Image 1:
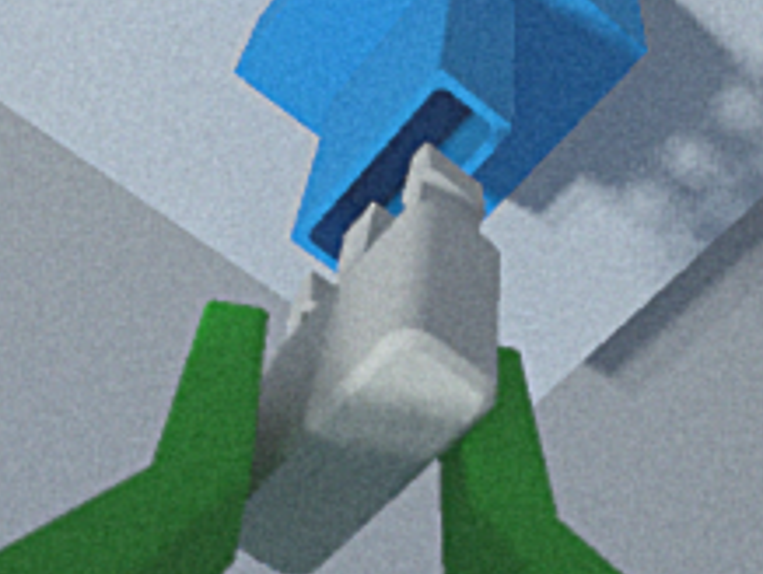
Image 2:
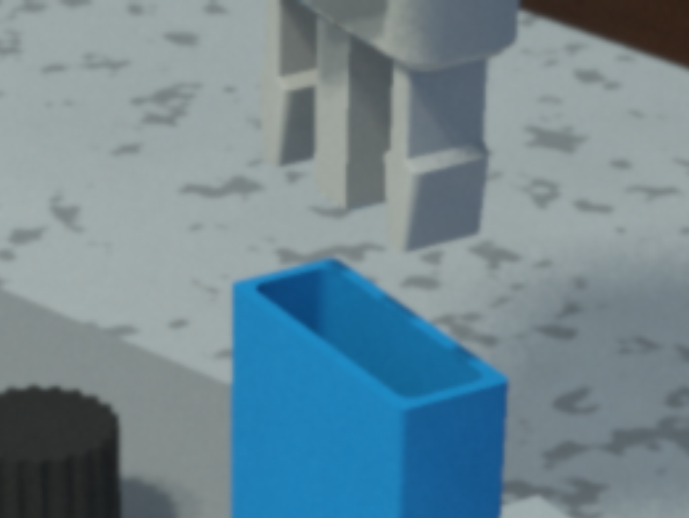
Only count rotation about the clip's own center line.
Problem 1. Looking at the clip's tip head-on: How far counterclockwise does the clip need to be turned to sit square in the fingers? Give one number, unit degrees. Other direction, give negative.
-27
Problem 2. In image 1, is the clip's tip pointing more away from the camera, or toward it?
away
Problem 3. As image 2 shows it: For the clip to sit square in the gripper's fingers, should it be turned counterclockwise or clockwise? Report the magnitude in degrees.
27° counterclockwise
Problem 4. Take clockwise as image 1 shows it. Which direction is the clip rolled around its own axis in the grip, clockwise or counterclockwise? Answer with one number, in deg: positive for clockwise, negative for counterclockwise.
27
